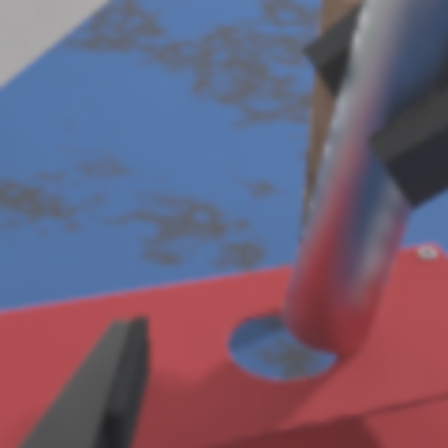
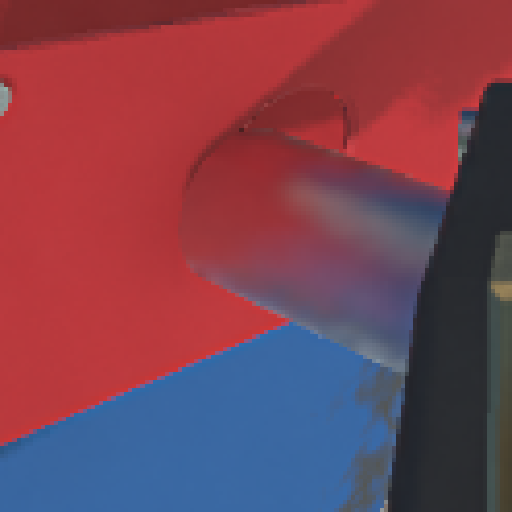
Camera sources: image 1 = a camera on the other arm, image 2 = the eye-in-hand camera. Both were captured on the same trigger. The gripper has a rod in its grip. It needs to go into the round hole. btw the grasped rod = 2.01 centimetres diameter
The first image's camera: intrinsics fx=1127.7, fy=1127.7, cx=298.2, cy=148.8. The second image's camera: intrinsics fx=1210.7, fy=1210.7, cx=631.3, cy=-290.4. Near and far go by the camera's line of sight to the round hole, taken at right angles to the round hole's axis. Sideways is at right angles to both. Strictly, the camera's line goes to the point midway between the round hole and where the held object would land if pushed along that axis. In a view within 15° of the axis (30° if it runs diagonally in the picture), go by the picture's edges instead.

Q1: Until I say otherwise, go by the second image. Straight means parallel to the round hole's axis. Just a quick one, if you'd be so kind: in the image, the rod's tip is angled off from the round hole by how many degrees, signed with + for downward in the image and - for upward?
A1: +11°
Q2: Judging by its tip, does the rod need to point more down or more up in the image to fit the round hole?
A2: up
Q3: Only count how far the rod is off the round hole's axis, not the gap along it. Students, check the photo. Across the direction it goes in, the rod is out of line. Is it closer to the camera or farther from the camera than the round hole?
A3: Closer
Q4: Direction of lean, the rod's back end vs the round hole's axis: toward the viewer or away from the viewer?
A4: Toward
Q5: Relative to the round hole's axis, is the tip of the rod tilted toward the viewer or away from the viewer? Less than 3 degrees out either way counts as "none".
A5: Away
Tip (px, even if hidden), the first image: (324, 323)
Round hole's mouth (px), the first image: (282, 341)
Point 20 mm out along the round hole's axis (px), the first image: (288, 264)
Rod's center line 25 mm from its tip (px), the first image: (349, 245)
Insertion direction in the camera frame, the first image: [-0.08, 0.89, 0.45]
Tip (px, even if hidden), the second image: (234, 200)
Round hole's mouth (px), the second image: (285, 169)
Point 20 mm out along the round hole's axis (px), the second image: (376, 241)
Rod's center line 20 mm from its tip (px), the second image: (331, 239)
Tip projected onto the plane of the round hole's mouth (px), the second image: (225, 192)
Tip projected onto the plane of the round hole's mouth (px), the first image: (323, 332)
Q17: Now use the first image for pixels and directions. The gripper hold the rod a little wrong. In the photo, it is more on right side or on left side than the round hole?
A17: Right side
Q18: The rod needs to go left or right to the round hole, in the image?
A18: Left
